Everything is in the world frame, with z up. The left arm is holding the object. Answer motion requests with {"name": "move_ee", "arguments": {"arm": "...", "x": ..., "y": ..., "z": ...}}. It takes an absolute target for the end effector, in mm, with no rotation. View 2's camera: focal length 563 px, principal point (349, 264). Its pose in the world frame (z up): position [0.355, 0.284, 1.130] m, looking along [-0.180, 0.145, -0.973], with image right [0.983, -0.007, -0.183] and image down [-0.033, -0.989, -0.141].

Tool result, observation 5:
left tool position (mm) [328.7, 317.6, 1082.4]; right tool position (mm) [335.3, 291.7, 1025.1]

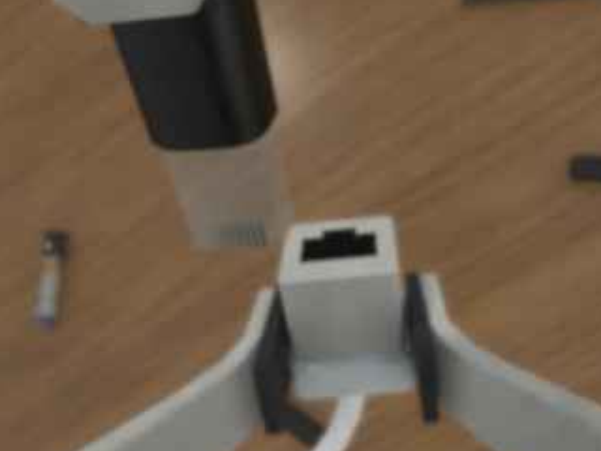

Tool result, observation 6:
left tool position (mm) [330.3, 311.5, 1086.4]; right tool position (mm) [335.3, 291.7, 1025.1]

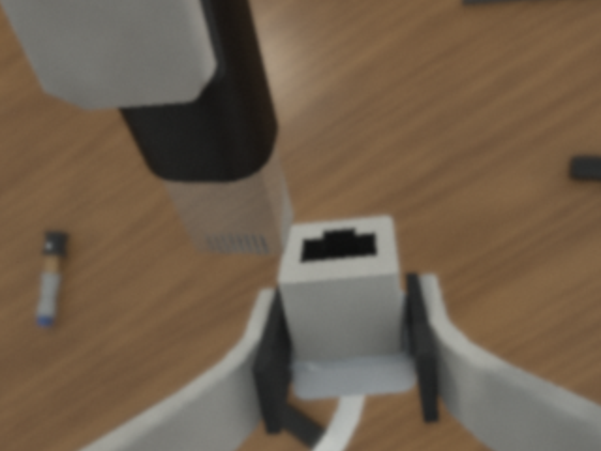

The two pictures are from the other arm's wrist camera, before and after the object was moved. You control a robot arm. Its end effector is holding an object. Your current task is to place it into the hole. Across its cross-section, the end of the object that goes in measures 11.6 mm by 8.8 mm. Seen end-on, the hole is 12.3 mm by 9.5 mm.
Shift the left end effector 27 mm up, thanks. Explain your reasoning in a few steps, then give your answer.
Now at [330.3, 311.5, 1086.4]
Move by [0.0, 0.0, 27.0]
x: 330.3 + 0.0 = 330.3
y: 311.5 + 0.0 = 311.5
z: 1086.4 + 27.0 = 1113.4
So: {"name": "move_ee", "arguments": {"arm": "left", "x": 330.3, "y": 311.5, "z": 1113.4}}

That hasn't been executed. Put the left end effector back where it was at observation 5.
{"name": "move_ee", "arguments": {"arm": "left", "x": 328.7, "y": 317.6, "z": 1082.4}}
